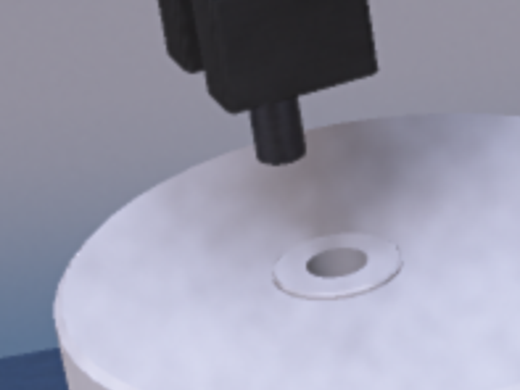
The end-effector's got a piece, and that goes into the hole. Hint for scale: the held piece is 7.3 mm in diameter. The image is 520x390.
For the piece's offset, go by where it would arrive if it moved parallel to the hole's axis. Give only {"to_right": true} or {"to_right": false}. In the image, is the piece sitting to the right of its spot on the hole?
{"to_right": false}
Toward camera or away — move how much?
6.1 mm toward the camera.
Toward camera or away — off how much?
6.1 mm away from the camera.
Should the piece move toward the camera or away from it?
toward
